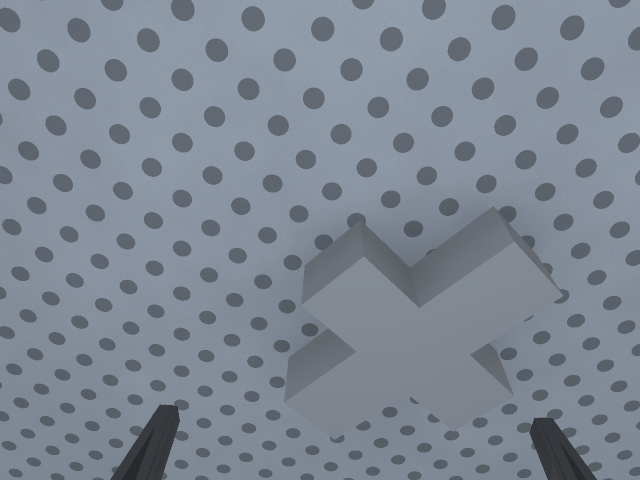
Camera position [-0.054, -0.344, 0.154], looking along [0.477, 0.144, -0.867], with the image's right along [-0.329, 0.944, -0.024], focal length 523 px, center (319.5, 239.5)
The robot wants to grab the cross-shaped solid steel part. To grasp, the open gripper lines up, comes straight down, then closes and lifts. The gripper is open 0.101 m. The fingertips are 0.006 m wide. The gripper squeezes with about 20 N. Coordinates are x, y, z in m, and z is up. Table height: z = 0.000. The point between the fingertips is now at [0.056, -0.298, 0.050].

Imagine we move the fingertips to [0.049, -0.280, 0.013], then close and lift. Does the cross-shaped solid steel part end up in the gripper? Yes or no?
Yes

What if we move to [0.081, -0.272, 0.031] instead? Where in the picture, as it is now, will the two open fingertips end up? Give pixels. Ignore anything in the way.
[253, 437] and [544, 447]

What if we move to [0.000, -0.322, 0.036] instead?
[146, 200] and [548, 212]

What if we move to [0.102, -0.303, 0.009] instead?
[170, 404] and [426, 413]

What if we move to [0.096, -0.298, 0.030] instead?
[171, 442] and [455, 452]
